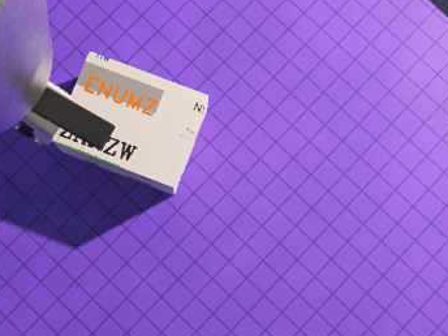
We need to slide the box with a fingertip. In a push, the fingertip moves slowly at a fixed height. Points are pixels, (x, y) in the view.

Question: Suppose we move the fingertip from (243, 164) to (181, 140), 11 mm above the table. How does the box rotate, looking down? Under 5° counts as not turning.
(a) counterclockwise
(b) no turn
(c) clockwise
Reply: b

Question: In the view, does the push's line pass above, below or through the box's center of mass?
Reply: Through it

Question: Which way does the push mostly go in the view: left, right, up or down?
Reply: left
